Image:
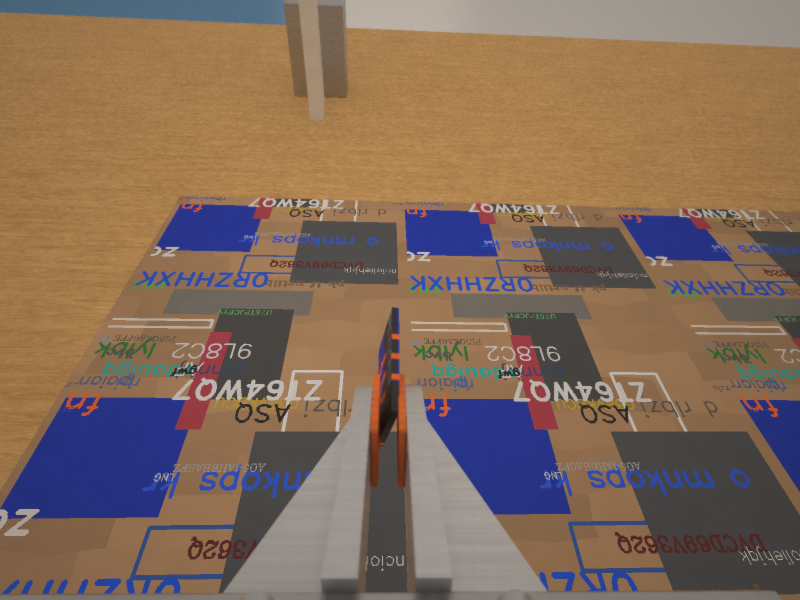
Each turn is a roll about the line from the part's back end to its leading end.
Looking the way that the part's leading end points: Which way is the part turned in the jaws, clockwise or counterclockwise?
Clockwise
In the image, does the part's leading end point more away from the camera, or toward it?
Away
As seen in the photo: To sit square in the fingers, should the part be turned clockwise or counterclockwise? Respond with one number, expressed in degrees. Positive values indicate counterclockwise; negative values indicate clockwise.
10
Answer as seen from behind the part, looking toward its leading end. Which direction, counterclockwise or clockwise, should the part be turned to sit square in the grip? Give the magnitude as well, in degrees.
10° counterclockwise
